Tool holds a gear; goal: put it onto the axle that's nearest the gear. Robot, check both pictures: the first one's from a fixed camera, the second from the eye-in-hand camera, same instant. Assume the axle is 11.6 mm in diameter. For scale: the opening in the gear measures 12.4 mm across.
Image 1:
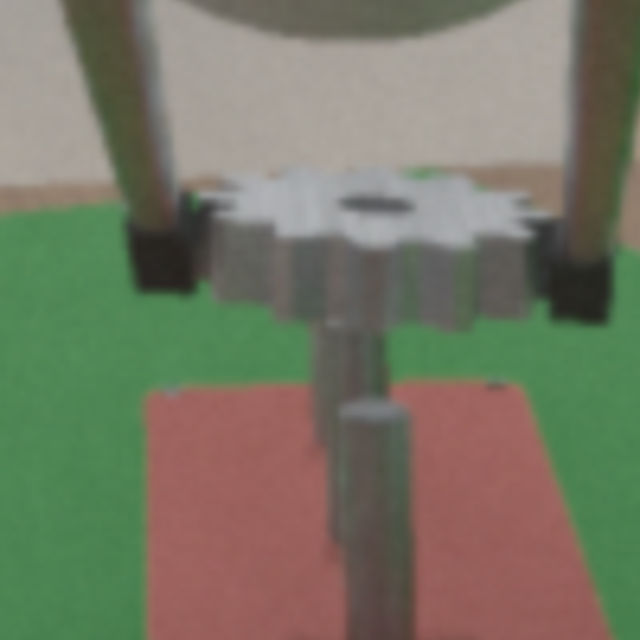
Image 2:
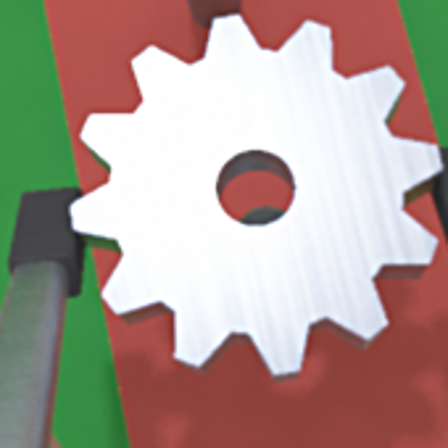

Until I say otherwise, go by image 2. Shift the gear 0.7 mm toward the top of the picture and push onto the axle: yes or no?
No. That move goes the wrong way. Tilt the gear's tail end 3° to the left, pivoting on its lower end. Shift the gear 0.7 mm toward the bottom of the picture. Then guide it straight on.
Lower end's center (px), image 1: (373, 288)
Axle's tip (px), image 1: (374, 408)
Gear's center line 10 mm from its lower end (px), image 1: (375, 225)
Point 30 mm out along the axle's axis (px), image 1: (369, 219)
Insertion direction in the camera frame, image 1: [-0.02, 0.90, 0.43]
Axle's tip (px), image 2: (265, 237)
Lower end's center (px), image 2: (257, 208)
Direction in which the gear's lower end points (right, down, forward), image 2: [0.08, 0.27, 0.96]
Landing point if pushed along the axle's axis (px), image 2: (266, 233)
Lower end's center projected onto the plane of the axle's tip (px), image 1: (376, 406)
